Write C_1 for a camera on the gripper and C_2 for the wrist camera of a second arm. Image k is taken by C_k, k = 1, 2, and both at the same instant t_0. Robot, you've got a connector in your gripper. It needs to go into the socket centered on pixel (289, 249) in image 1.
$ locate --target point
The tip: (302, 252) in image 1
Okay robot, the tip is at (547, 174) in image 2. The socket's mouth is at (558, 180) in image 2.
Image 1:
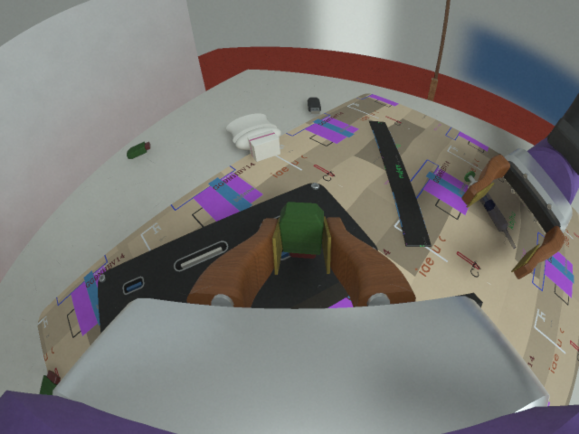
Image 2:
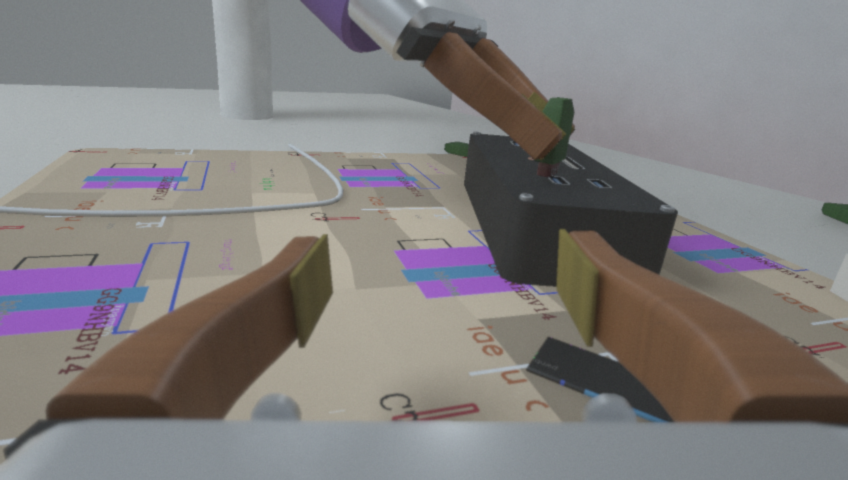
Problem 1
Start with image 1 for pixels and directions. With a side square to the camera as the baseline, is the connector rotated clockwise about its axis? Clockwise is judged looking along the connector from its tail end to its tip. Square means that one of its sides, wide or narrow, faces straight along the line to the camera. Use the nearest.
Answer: yes
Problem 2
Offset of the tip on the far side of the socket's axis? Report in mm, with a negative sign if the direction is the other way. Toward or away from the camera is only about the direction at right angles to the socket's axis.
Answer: -4.8
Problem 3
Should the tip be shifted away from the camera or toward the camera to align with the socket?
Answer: away
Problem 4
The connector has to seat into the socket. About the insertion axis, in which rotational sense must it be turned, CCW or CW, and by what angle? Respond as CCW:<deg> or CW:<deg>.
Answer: CCW:35
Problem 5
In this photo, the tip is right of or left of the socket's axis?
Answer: right
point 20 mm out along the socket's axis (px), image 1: (287, 228)
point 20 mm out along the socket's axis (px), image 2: (565, 140)
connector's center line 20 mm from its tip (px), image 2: (554, 133)
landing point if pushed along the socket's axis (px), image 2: (545, 181)
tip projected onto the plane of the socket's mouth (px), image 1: (302, 256)
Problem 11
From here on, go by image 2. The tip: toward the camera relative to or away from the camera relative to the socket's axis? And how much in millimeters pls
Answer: toward, 6.6 mm
